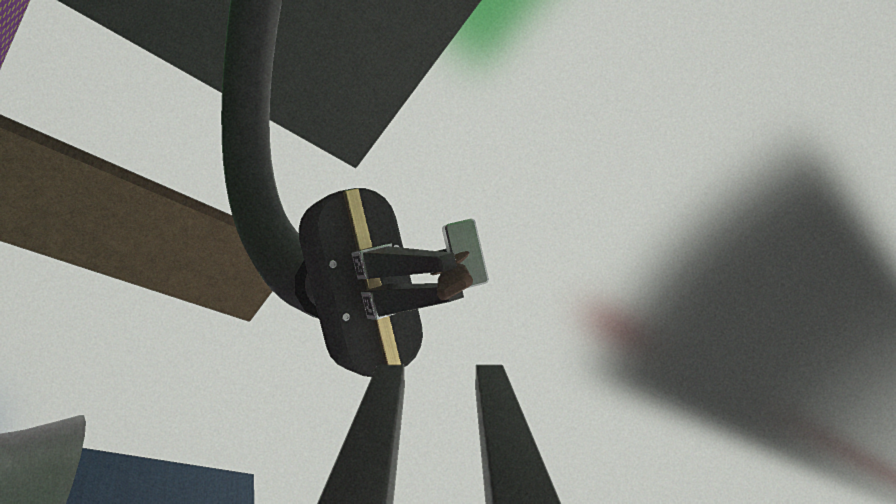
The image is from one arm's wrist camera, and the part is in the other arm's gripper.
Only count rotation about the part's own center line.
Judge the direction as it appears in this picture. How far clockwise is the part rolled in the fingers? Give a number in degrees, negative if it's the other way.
-16
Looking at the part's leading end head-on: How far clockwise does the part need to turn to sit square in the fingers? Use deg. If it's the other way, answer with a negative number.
16
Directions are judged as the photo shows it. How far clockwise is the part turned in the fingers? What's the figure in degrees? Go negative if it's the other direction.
-16
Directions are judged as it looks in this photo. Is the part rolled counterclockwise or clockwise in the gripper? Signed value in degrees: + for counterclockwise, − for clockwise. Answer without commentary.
16
